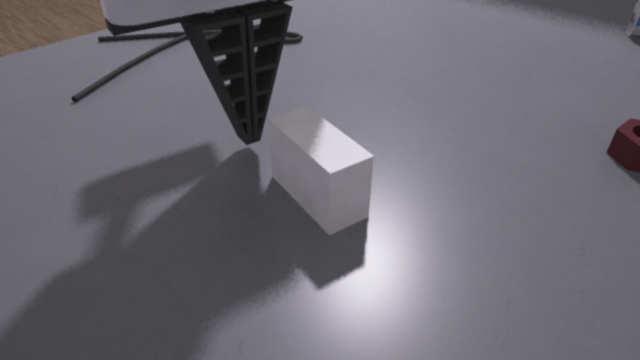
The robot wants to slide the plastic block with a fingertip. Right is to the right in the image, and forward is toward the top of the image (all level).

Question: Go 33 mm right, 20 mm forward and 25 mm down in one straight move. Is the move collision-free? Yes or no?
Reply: No
